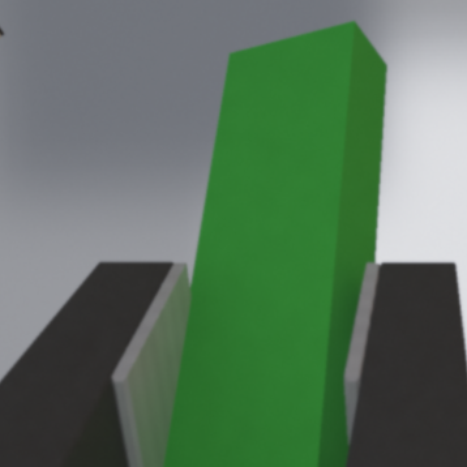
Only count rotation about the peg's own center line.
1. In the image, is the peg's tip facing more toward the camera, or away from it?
away
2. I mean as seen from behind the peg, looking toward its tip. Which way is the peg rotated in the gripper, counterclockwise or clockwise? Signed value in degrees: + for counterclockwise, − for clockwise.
21
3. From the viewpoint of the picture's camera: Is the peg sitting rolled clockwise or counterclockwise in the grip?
counterclockwise
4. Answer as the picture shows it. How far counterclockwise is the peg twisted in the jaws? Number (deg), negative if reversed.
21
